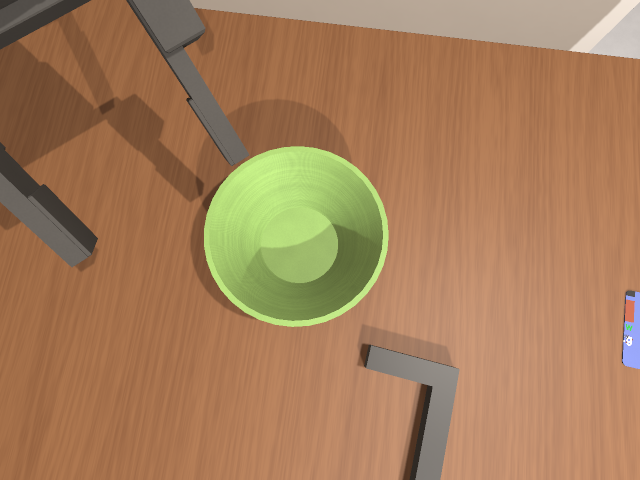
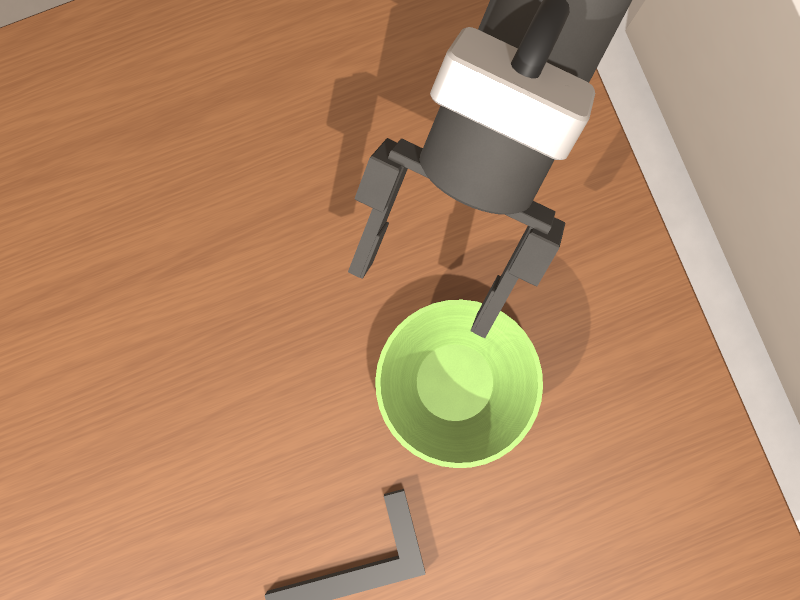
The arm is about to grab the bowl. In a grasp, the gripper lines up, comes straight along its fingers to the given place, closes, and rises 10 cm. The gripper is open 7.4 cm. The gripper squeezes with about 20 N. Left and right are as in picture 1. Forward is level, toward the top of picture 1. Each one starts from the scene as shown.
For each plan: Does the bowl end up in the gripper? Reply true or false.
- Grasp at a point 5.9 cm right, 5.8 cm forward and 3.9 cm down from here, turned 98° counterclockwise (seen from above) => false
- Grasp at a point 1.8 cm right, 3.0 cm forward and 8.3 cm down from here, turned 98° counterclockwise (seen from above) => false
